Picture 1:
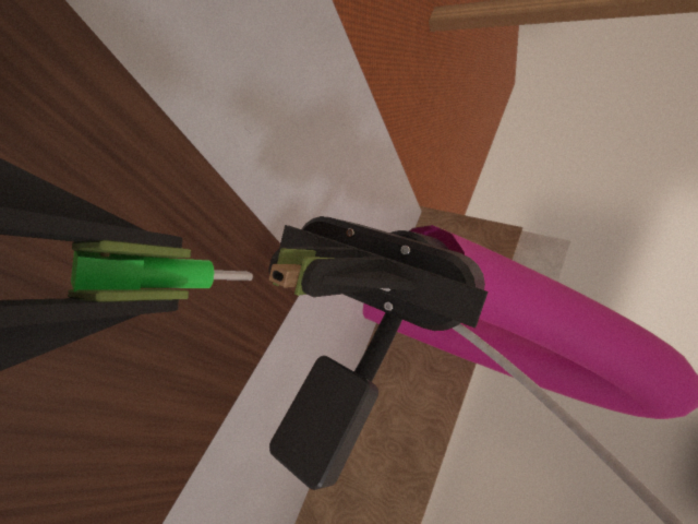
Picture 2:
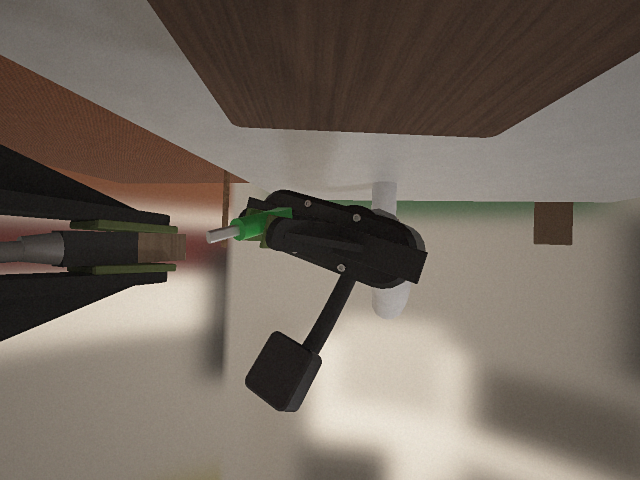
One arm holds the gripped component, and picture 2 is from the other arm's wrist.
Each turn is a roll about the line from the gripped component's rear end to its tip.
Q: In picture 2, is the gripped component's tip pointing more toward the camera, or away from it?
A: toward
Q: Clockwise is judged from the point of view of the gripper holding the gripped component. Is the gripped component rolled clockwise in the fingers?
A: yes
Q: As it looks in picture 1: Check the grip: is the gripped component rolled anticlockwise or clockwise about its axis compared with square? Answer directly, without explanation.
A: clockwise
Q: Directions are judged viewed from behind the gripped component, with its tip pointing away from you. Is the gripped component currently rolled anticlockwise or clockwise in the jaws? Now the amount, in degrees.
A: clockwise, 14 deg
